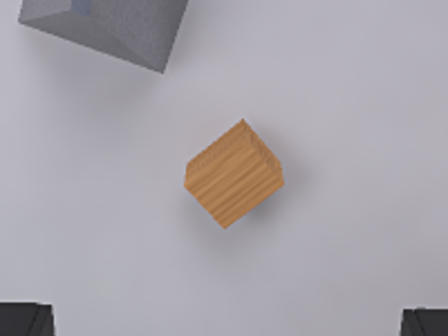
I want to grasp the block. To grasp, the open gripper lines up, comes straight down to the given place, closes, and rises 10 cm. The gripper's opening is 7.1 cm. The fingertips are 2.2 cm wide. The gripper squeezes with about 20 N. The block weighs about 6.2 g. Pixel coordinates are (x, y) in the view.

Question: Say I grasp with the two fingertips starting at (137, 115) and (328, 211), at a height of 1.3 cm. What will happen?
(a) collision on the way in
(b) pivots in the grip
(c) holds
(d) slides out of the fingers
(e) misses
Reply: c
